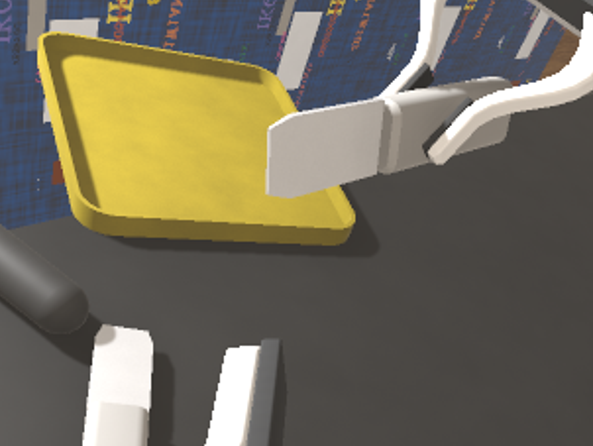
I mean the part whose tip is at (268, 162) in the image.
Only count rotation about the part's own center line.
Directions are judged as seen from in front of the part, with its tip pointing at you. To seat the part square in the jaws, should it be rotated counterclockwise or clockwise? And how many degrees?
clockwise, 19 degrees
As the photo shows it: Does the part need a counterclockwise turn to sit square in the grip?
no
